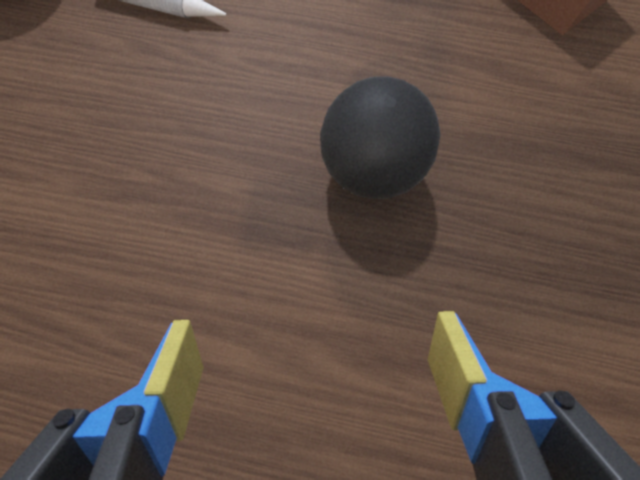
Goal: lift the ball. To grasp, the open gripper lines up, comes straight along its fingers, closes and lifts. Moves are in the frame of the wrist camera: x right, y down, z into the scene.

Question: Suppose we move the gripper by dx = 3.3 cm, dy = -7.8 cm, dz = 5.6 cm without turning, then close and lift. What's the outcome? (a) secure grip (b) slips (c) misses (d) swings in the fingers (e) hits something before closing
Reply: b
